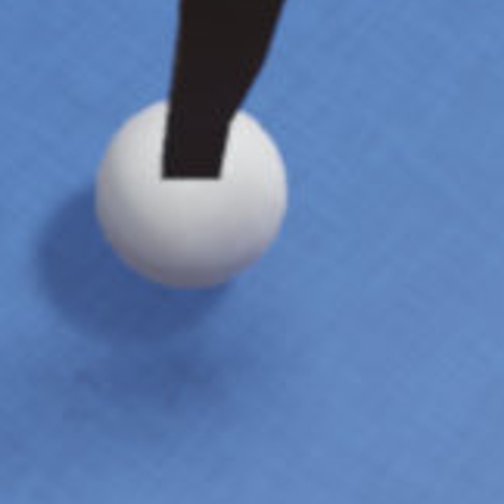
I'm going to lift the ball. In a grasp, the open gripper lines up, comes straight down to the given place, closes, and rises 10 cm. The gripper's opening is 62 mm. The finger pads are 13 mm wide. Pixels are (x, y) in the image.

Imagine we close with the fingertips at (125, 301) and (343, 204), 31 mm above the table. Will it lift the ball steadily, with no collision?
No.
